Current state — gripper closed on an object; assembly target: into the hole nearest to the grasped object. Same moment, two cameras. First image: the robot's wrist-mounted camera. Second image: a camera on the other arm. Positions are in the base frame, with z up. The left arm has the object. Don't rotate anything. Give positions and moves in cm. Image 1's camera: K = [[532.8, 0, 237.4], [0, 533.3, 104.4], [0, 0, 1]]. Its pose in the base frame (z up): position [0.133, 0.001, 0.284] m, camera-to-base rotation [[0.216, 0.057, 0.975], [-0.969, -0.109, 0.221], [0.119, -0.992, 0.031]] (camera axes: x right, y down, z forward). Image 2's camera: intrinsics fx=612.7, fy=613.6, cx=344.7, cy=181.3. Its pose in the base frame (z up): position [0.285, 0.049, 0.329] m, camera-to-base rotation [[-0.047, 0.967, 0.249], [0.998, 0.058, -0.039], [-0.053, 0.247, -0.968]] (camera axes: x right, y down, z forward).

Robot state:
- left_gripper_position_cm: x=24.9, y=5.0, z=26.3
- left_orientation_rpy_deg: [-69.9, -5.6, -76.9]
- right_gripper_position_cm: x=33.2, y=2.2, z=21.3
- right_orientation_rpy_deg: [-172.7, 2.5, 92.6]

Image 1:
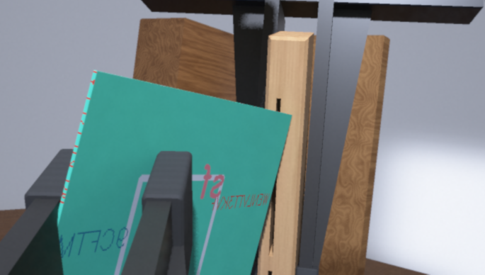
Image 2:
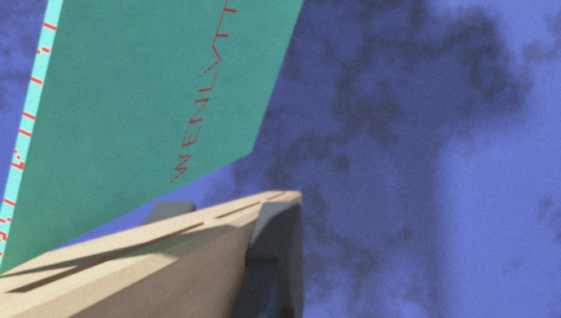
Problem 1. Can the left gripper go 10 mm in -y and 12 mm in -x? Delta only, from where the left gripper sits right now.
x=-1.2, y=-1.0, z=0.0
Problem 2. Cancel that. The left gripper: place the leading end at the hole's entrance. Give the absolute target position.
x=25.3, y=5.0, z=26.8
